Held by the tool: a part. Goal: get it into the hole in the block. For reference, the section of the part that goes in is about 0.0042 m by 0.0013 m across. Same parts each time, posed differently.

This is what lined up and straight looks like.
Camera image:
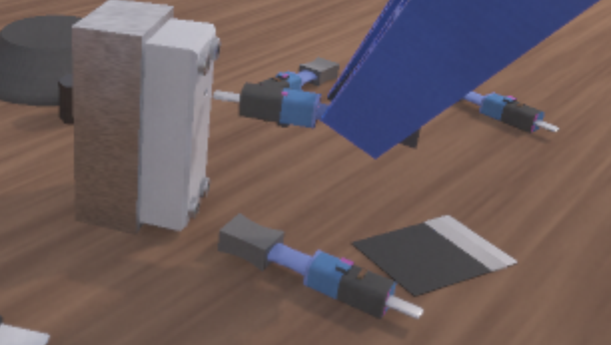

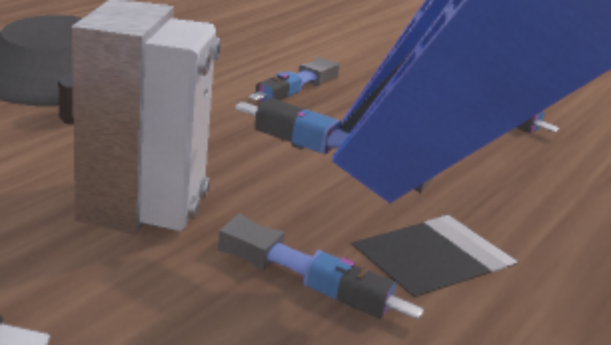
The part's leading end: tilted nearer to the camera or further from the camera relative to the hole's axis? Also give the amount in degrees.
further, 18°
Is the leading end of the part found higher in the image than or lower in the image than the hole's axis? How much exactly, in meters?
lower, 0.0020 m

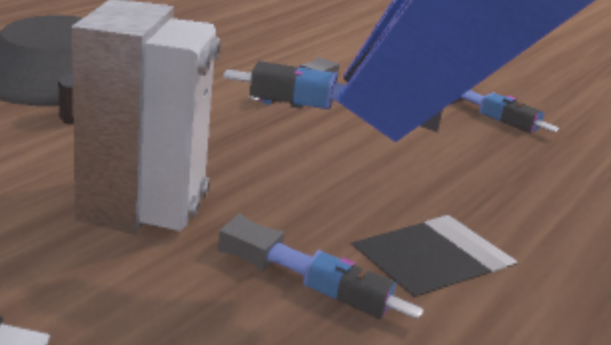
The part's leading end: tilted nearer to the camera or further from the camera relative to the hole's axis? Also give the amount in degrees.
further, 3°
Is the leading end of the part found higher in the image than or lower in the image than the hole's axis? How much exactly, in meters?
higher, 0.0062 m

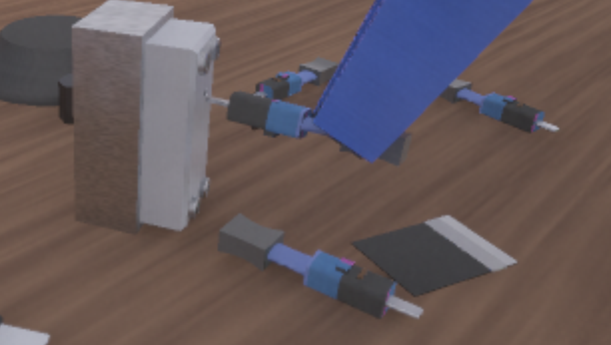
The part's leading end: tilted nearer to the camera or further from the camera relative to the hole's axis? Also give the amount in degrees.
further, 10°
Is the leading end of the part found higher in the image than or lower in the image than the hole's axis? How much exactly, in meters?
lower, 0.0015 m

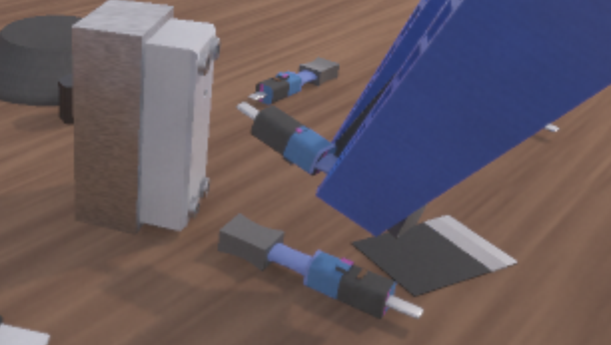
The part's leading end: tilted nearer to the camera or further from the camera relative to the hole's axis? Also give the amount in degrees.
further, 19°
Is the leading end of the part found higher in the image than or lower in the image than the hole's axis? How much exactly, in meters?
lower, 0.0018 m
